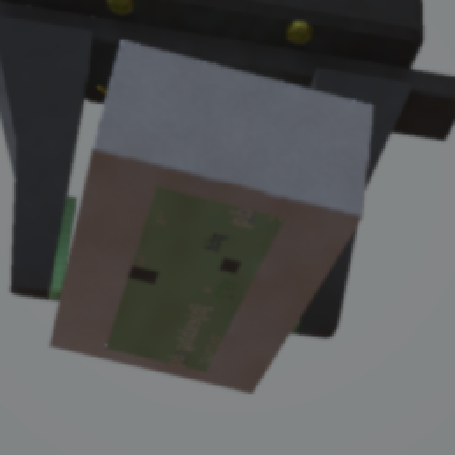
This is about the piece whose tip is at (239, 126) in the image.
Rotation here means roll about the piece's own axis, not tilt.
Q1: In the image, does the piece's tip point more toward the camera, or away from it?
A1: toward
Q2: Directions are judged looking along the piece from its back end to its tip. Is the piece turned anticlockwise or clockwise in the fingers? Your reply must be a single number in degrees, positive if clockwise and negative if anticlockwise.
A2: -4.8
